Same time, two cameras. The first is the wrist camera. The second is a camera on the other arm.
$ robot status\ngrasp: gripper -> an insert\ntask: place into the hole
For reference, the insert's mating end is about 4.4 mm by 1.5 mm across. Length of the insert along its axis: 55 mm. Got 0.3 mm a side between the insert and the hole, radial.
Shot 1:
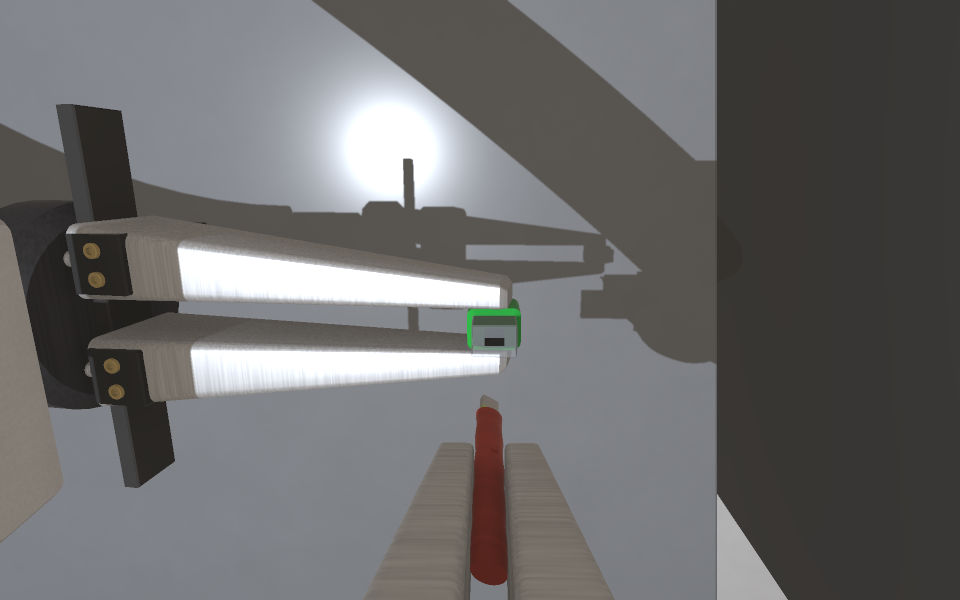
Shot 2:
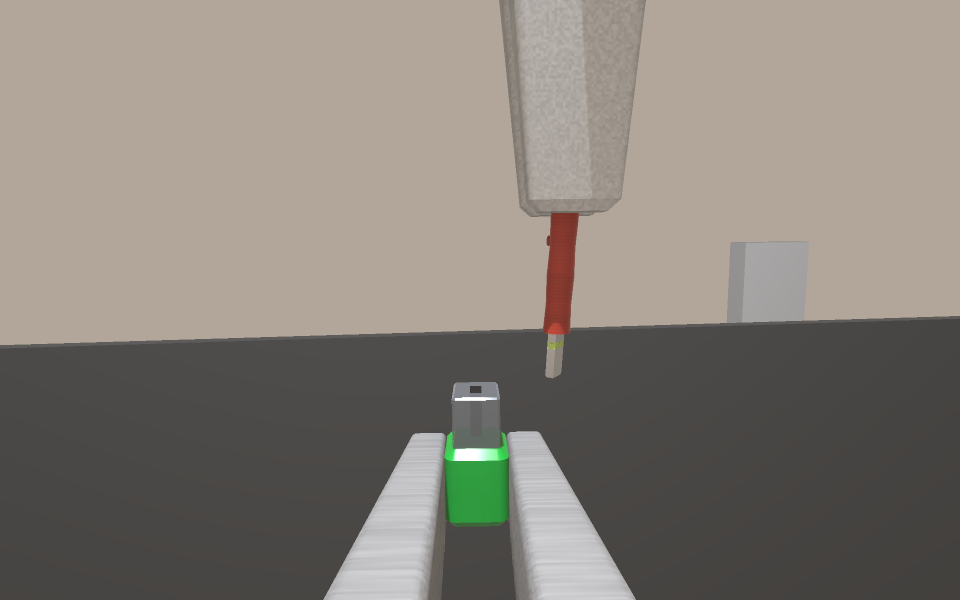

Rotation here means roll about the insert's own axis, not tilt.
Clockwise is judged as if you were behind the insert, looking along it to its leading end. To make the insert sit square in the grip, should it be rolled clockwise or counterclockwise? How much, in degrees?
Counterclockwise, 29 degrees

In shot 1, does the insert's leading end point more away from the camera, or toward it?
Away
